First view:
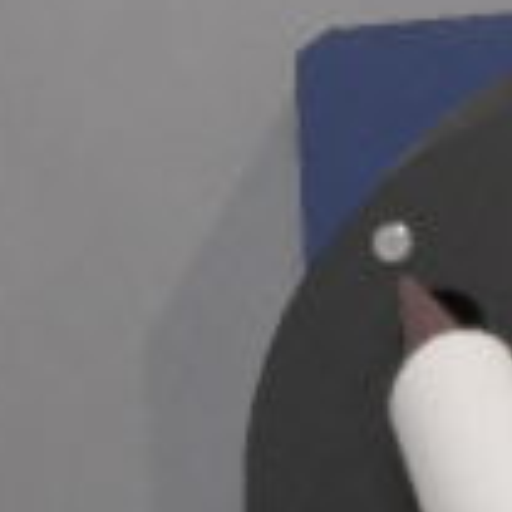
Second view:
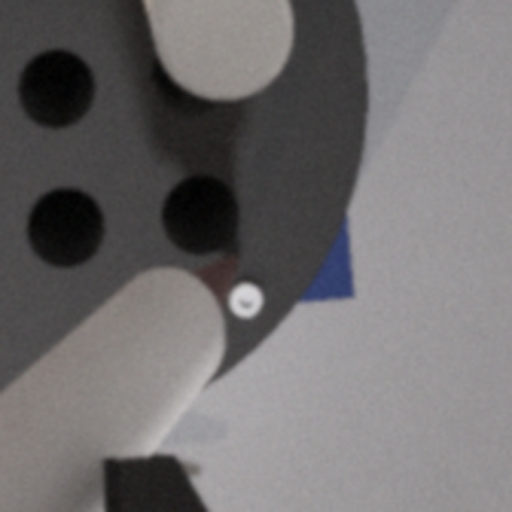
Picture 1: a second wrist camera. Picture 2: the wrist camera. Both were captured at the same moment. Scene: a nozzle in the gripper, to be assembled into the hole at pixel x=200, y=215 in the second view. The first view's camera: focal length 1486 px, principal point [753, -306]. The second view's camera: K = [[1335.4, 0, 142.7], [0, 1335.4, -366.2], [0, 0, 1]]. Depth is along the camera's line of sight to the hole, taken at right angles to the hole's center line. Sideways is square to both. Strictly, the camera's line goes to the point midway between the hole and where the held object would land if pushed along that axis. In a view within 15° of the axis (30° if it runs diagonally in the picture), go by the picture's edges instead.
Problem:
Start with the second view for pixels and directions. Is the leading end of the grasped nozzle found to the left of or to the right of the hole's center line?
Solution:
Right

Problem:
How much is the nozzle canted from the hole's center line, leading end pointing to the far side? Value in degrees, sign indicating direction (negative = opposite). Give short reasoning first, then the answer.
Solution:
Leading end at [232, 262]
50 mm back along its center line: [144, 355]
If it were straight, that would be at [274, 403]
The difference has a component of 72.9 px to the near side
At about 7.72 px/mm, that's 72.9 / 7.72 = 9.4 mm
Its tail end leans asin(9.4 / 50) = 11° that way, so its leading end points to the far side
Final answer: 11

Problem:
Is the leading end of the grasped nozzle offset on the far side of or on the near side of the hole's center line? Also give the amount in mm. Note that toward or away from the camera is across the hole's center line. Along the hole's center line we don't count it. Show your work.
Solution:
The second view: leading end at [232, 262], hole at [200, 215]
The first view: leading end at [406, 282], hole at [441, 332]
Let g be the gap along the axis, d the offset away from the second view's camera, and s the offset to the right in the second view
s ≈ 3.2 mm
In the second view it looks 8.5 mm out along the axis: 0.32 g + 0.95 d - 0.02 s = 8.5
In the first view it looks -4.1 mm out along the axis: 0.34 g - 0.7 d + 0.62 s = -4.1
Solving: g = 0.4 mm, d = 8.9 mm
Final answer: Far side, 8.9 mm

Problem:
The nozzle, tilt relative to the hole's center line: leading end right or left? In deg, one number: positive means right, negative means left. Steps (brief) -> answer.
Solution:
Leading end at [232, 262]
50 mm back along its center line: [144, 355]
If it were straight, that would be at [274, 403]
The difference has a component of 113.8 px left
At about 7.47 px/mm, that's 113.8 / 7.47 = 15.2 mm
Its tail end leans asin(15.2 / 50) = 18° that way, so its leading end points right
Final answer: 18
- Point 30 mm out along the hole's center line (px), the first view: [404, 409]
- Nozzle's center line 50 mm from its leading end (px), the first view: [475, 440]
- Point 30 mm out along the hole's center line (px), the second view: [217, 283]
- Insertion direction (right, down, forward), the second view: [-0.04, 0.09, 0.99]
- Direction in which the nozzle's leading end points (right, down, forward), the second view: [0.30, 0.19, 0.93]
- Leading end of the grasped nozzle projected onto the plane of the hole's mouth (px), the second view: [232, 260]
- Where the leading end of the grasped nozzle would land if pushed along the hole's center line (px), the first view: [407, 281]

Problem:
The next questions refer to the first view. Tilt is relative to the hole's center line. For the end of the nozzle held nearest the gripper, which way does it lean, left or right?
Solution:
right
